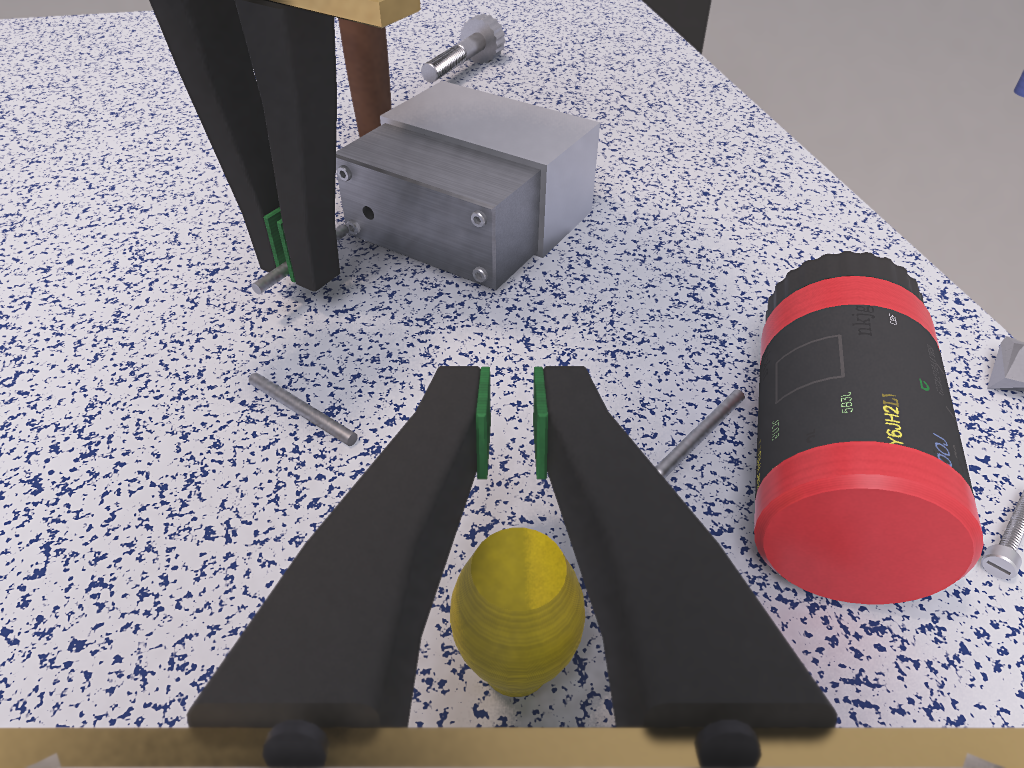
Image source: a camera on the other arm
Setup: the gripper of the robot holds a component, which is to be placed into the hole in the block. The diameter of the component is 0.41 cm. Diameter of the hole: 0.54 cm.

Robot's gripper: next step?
It's lined up and straight, so guide it straight in.

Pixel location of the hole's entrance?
(368, 212)

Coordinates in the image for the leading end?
(346, 227)

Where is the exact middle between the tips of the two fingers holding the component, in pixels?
(300, 270)

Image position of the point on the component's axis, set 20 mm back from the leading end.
(307, 254)

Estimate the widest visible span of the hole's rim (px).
15

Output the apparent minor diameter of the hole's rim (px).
9

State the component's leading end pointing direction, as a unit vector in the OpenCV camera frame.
[0.52, -0.58, 0.62]

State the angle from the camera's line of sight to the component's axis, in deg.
53

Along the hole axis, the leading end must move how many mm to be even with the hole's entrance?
11.6 mm

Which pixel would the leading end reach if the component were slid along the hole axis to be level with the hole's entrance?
(367, 213)

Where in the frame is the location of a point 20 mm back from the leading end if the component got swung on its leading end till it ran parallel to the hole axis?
(307, 254)
